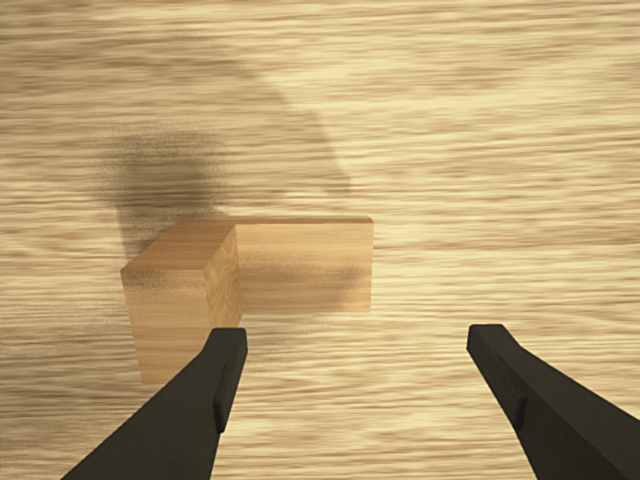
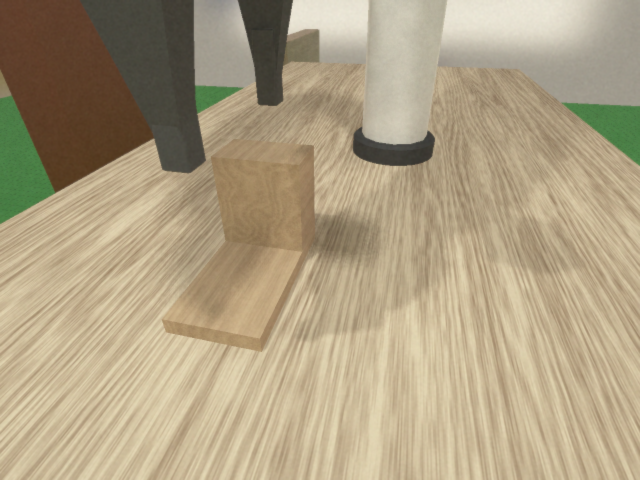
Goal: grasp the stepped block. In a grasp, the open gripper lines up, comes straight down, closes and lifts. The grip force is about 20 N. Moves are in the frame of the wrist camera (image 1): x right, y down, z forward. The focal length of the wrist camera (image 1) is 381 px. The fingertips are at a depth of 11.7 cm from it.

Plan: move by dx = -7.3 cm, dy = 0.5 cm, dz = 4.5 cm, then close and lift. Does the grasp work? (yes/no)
yes

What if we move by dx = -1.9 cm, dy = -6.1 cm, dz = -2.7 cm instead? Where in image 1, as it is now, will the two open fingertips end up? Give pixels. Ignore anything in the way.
(143, 111) and (430, 106)

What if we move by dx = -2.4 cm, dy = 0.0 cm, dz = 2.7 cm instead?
(196, 321) and (374, 319)

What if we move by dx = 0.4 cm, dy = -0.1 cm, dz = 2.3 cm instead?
(270, 319) and (453, 317)

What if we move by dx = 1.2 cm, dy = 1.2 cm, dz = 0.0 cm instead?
(286, 381) and (506, 378)

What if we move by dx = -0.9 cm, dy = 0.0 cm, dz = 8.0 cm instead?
(259, 299) and (389, 297)

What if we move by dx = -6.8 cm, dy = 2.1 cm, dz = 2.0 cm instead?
(68, 383) and (254, 381)

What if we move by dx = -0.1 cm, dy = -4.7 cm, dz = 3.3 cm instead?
(261, 199) and (433, 196)

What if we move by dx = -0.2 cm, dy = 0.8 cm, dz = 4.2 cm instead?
(261, 332) and (423, 330)
